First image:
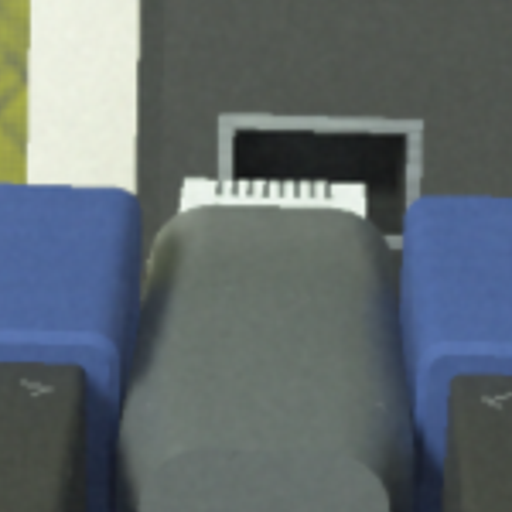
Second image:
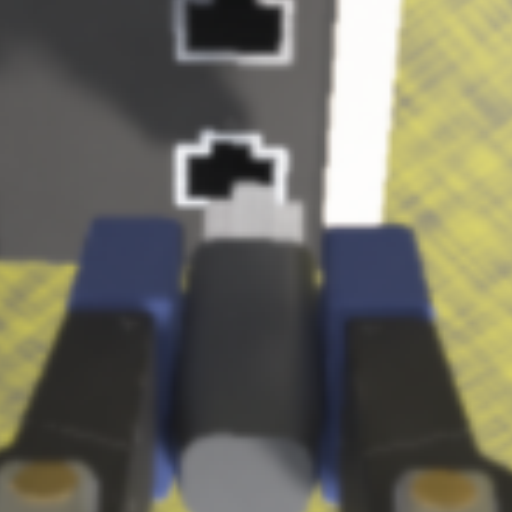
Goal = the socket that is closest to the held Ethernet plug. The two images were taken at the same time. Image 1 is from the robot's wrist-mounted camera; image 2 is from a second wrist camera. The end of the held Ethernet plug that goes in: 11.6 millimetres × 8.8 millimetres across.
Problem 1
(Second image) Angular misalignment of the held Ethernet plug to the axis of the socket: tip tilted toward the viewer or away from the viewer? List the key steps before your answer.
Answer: If it were straight, the held Ethernet plug would be seen about 36° from end-on
It's seen about 27° from end-on
Its rear end leans 36 - 27 = 9° toward the viewer, so its tip points away from the viewer
So: Away
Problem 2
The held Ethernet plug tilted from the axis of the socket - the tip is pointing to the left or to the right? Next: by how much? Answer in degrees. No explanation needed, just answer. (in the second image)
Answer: 0 deg
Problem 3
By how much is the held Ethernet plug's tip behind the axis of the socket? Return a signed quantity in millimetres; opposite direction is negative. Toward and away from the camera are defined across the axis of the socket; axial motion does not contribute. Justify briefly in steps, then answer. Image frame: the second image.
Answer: Tip at (253, 224), socket at (231, 177)
Gap along the axis ≈ 12.5 mm
Pushed straight in, it lands at (254, 167)
Its miss has a component of 10.5 px toward the viewer
Scale that way ≈ 6.32 px/mm
Offset = 10.5 / 6.32 = 1.7 mm
So: -1.7
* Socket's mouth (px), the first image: (319, 181)
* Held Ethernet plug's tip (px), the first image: (272, 229)
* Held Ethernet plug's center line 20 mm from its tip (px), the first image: (269, 329)
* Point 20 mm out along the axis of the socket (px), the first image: (321, 222)
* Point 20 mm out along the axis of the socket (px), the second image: (226, 271)
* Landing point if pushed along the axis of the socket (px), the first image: (274, 203)
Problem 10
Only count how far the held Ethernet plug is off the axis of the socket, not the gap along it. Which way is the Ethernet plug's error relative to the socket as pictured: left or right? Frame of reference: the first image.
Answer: Left
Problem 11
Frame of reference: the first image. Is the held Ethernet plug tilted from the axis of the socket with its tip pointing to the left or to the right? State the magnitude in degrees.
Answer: 0 deg
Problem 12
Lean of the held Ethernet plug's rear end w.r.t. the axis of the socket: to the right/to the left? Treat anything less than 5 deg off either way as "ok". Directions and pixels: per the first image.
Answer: ok
